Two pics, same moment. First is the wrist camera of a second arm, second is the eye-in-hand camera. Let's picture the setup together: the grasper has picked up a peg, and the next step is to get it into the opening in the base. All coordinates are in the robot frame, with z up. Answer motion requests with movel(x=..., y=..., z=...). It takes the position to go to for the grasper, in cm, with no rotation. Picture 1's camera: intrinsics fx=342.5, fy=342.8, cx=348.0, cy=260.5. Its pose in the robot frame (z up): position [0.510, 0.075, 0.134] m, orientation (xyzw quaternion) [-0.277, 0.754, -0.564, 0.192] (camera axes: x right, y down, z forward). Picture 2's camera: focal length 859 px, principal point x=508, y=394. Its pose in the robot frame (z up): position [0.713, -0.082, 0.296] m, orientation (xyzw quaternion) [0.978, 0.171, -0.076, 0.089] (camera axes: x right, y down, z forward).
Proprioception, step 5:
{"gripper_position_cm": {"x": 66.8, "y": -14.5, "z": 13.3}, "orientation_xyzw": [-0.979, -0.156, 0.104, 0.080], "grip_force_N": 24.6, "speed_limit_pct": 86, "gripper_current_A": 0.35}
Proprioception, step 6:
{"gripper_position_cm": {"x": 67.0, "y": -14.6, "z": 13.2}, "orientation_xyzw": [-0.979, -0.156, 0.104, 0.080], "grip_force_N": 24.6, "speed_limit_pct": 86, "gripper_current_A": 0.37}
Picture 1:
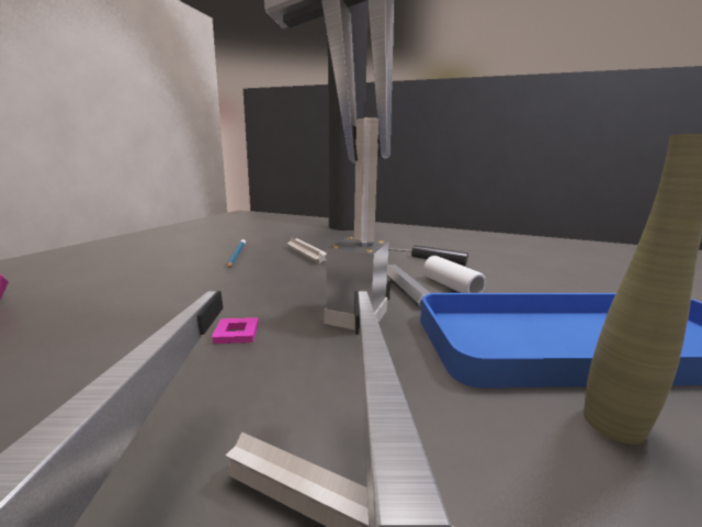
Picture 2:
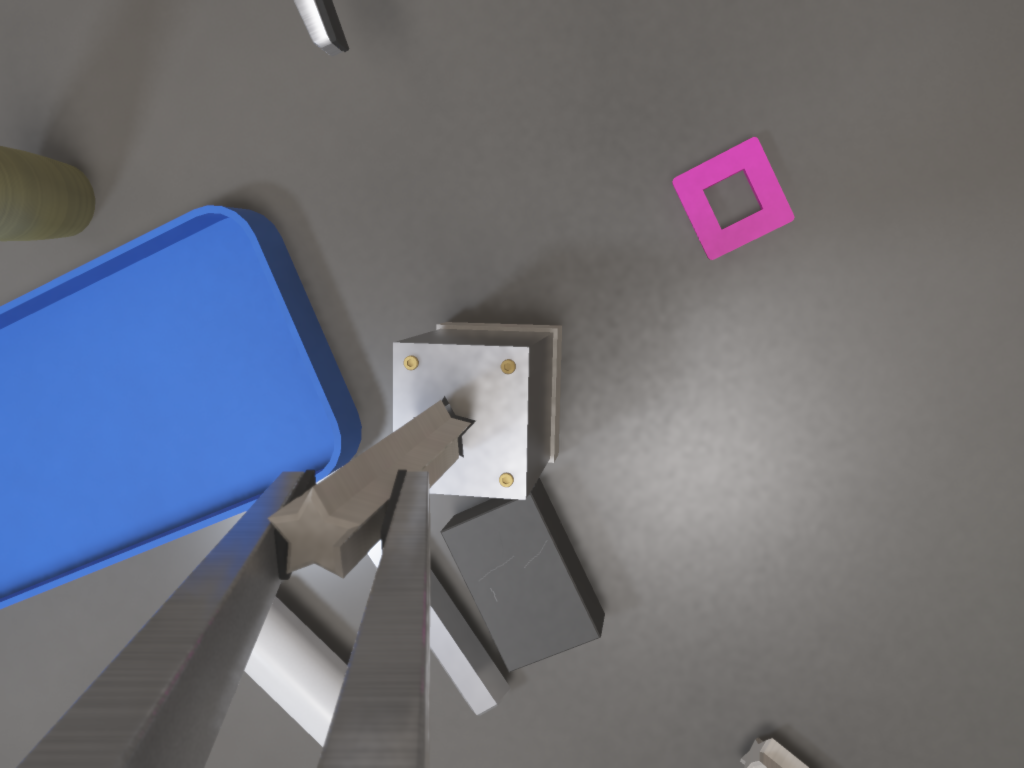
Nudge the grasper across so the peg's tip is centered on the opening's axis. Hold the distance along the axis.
movel(x=67.0, y=-14.6, z=13.2)
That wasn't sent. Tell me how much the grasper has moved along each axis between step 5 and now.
{"x": 0.2, "y": -0.1, "z": -0.1}
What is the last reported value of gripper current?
0.37 A
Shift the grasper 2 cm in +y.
movel(x=67.0, y=-12.6, z=13.2)
